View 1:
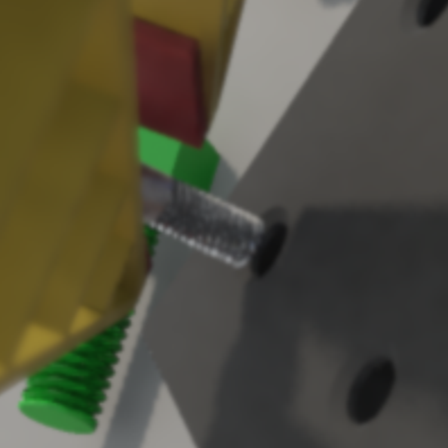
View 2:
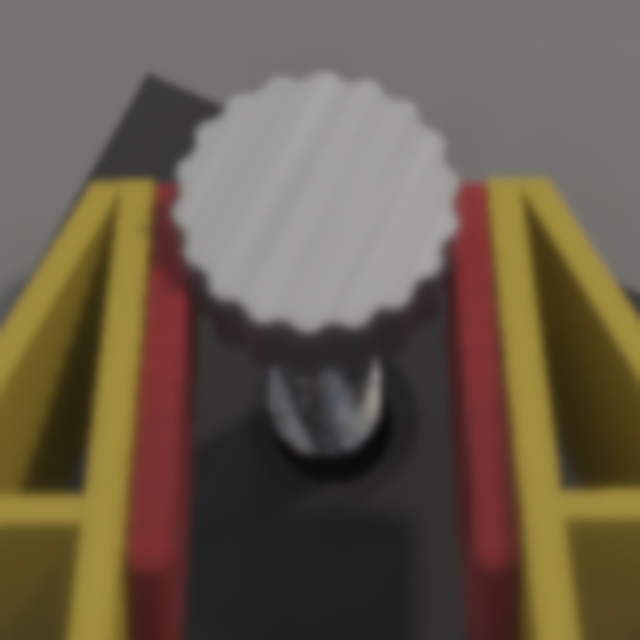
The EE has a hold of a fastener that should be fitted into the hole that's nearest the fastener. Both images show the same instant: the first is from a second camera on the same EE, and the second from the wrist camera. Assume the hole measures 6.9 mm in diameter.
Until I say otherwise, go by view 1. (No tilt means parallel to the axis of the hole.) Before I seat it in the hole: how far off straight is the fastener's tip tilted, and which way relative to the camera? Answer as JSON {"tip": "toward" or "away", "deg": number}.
{"tip": "toward", "deg": 4}

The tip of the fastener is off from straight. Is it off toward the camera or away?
toward

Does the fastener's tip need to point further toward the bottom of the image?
Yes

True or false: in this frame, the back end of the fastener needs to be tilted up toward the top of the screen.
True

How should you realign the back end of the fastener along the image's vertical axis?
Tilt it up
